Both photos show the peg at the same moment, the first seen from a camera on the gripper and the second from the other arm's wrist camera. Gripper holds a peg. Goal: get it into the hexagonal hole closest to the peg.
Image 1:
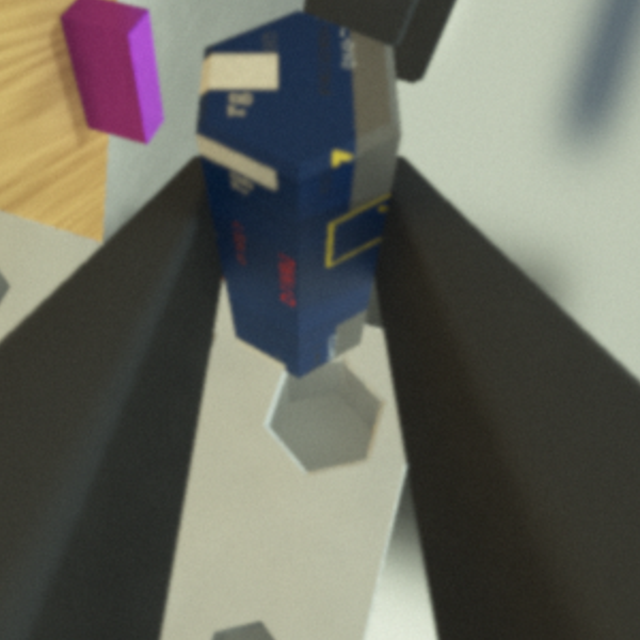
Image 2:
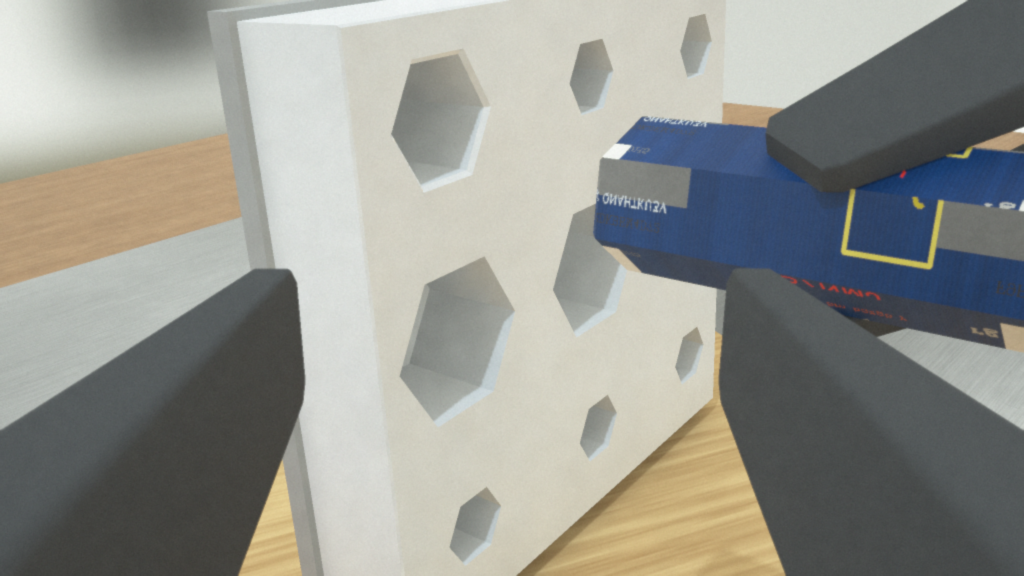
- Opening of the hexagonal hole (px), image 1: [325, 412]
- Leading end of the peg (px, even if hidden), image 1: [298, 312]
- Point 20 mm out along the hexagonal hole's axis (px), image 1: [328, 385]
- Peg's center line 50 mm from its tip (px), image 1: [298, 159]
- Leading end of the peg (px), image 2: [628, 193]
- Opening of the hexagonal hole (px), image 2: [443, 120]
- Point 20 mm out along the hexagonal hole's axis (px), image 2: [524, 129]
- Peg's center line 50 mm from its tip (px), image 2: [940, 240]
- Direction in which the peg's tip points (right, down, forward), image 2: [-0.79, -0.19, 0.58]
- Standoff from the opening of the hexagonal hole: 44.6 mm
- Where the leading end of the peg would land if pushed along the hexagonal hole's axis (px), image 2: [434, 163]
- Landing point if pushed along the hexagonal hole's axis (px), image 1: [298, 387]
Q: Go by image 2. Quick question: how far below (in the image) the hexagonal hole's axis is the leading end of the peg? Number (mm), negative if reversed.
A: +8.7
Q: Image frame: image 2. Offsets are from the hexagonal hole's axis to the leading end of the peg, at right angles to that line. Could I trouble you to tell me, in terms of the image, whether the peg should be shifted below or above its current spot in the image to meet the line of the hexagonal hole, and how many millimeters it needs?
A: Above, 8.7 mm
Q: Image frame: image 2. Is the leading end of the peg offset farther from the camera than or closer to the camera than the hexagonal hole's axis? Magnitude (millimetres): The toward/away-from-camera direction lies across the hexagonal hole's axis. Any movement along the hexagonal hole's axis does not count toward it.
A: Closer, 1.2 mm
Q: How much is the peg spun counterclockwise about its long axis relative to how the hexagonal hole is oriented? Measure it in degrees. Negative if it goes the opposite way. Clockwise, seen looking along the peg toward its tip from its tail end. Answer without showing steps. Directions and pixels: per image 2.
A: +19
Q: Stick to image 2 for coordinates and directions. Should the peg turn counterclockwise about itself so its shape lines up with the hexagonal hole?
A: No
